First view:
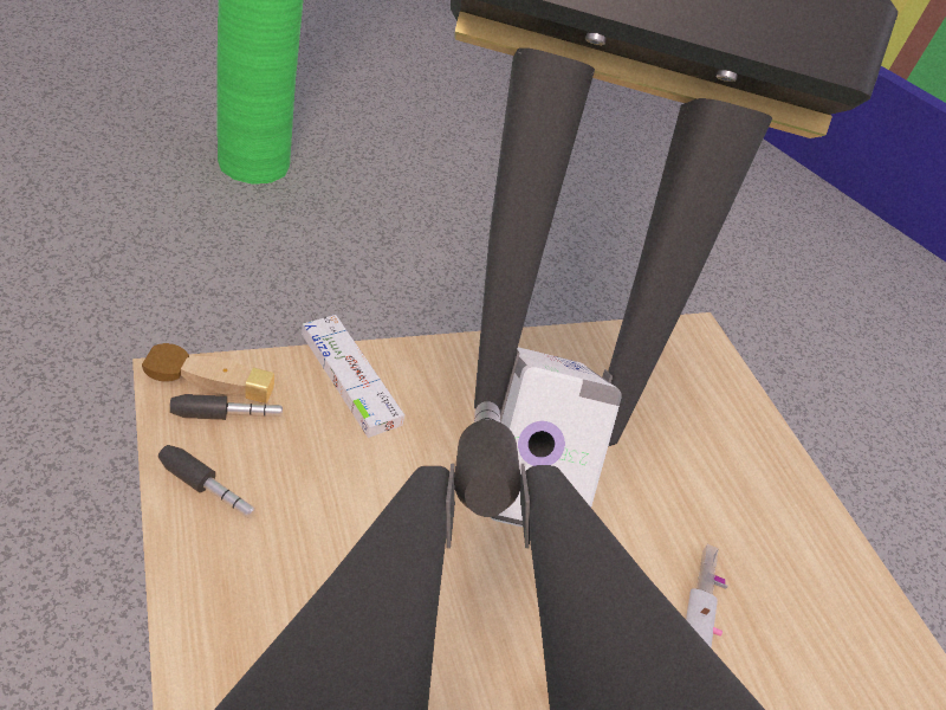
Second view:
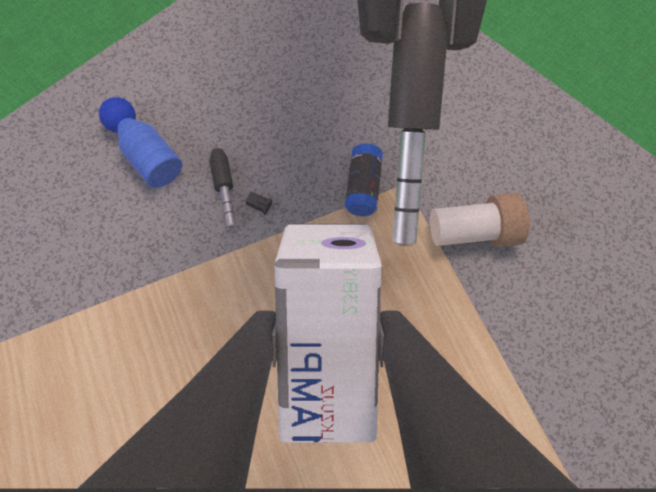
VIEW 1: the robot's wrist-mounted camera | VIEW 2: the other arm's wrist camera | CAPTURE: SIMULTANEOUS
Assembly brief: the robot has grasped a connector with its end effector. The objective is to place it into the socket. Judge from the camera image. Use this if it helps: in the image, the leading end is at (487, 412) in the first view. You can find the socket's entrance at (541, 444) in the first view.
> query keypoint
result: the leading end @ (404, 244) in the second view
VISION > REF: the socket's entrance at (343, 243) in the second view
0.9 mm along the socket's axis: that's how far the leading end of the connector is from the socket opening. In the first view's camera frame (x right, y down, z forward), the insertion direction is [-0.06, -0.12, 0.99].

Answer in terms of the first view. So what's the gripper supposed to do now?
Tilt the connector's back end 4° to the right and 4° toward the top of the picture, pivoting on its leading end. Shift the connector 14.1 mm to the right and 8.6 mm toward the bottom of the picture. Then slide it straight in.
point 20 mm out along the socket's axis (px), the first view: (553, 463)
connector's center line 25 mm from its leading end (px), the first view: (487, 441)
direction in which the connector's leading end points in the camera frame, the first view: [0.02, -0.19, 0.98]
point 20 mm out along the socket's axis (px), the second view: (344, 169)
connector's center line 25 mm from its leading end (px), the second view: (411, 148)
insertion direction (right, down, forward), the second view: [0.00, 0.96, 0.28]
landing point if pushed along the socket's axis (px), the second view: (403, 248)
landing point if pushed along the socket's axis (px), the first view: (487, 412)
